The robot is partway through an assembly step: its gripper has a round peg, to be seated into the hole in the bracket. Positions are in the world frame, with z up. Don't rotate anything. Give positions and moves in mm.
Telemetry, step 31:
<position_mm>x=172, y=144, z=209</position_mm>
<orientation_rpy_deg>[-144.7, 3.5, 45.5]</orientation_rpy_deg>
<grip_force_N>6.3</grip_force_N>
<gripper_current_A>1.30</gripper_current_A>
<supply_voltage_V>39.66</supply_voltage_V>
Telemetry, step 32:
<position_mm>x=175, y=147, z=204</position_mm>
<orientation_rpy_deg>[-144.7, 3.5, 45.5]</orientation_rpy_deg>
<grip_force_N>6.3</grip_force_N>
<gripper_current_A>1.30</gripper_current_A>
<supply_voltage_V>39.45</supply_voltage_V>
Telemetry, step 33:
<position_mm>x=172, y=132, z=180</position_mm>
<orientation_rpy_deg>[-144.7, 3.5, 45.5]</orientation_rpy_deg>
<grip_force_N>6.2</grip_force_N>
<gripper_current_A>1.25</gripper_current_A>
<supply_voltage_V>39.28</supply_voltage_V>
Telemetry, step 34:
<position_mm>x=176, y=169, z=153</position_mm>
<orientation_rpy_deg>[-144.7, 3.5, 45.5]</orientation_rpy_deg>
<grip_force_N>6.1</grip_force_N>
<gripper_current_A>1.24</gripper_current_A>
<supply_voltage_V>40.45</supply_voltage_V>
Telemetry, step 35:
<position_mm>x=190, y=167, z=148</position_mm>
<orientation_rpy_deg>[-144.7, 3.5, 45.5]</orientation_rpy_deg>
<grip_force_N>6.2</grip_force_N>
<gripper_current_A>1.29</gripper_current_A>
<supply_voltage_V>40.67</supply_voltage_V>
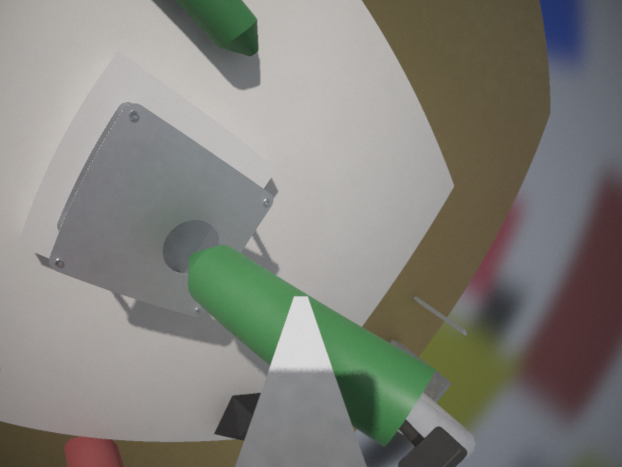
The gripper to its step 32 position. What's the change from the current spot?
x=-15, y=-20, z=56
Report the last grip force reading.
6.2 N
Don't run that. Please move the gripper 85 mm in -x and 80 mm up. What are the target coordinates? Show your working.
Now at x=190, y=167, z=148
Move by x=-85, y=0, z=80
x: 190 - 85 = 105
y: 167 + 0 = 167
z: 148 + 80 = 228
So: x=105, y=167, z=228
